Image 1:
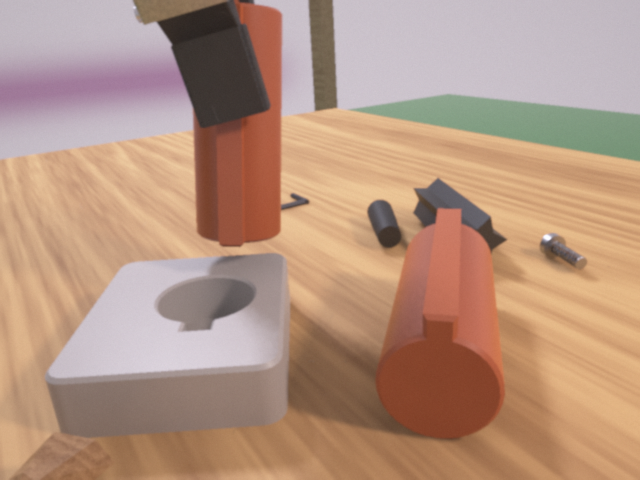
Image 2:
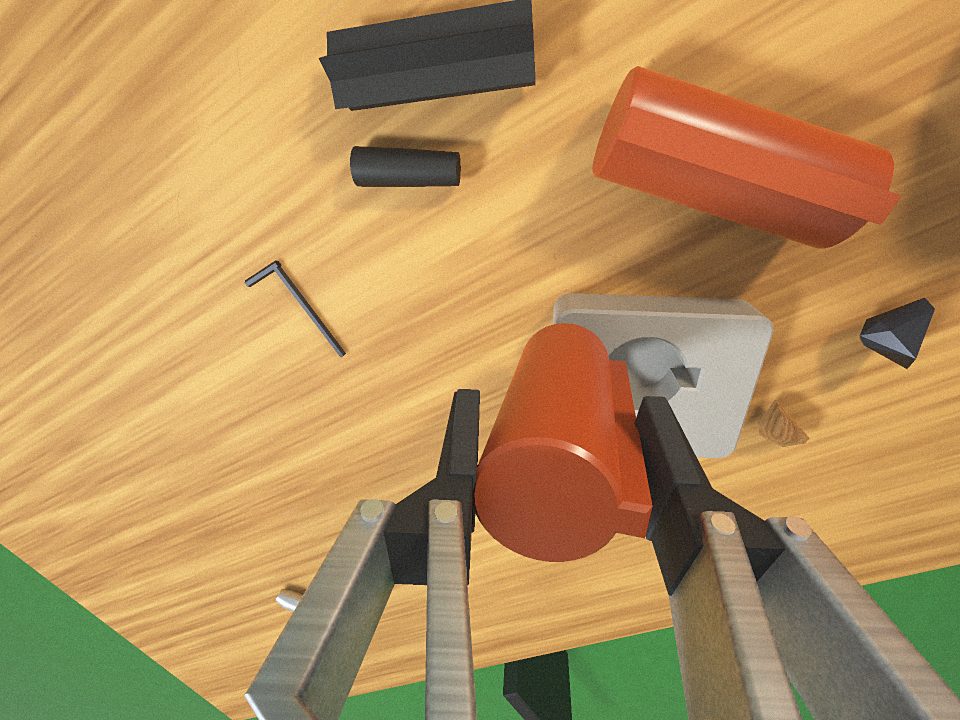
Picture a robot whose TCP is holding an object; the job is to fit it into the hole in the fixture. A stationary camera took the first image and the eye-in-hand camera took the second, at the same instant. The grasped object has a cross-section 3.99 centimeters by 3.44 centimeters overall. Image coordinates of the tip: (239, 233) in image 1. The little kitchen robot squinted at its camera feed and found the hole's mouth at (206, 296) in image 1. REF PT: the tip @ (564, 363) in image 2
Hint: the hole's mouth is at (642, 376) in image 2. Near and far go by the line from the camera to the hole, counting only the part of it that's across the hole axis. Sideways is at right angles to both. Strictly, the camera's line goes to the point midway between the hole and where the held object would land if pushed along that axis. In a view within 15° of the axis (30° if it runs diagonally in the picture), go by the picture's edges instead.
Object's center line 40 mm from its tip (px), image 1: (237, 134)
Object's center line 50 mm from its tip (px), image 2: (555, 426)
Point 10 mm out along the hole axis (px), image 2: (648, 388)
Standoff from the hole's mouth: 10.9 mm
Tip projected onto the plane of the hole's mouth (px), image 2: (563, 351)
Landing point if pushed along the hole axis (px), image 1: (242, 257)
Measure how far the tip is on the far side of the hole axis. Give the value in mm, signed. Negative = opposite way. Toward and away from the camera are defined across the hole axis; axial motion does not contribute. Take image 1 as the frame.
31.9
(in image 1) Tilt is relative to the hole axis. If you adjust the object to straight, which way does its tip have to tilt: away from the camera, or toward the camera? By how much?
Away from the camera, 6 degrees
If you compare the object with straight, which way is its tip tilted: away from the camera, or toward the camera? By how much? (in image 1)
Toward the camera, 6 degrees
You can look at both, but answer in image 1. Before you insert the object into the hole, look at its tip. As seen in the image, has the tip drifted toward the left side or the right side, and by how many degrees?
The left side, 6 degrees
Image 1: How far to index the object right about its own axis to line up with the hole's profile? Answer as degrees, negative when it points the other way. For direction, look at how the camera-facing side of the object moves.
2
